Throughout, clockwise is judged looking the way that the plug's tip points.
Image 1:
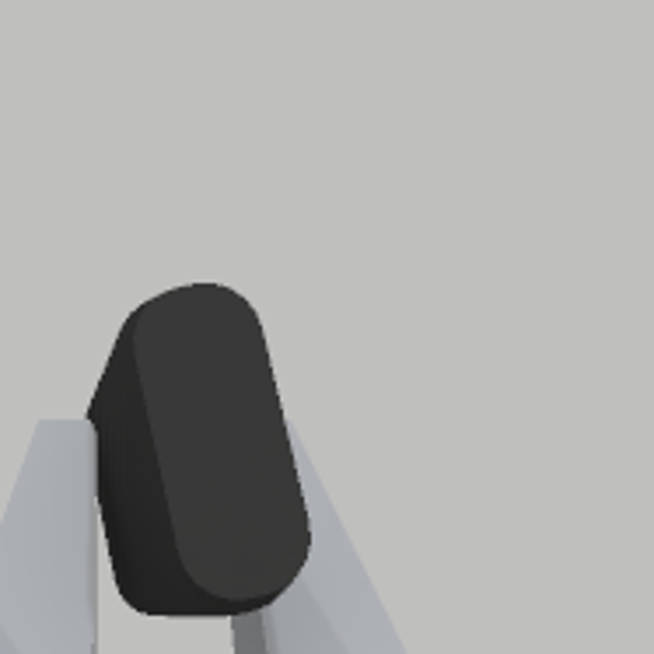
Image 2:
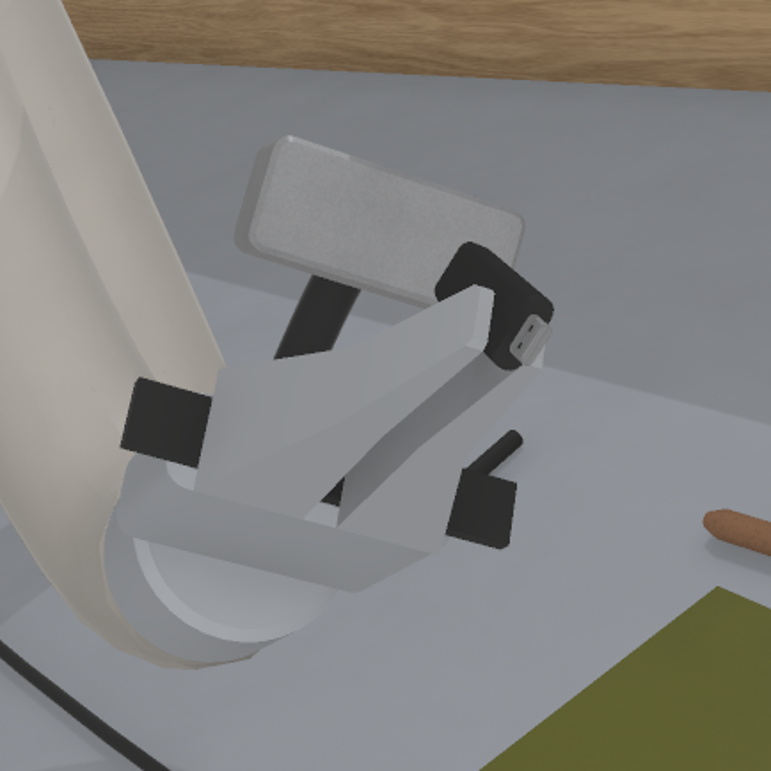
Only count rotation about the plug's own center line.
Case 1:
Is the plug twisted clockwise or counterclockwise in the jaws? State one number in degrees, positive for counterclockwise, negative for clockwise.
12
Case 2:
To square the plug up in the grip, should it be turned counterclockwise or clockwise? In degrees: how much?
clockwise, 12 deg
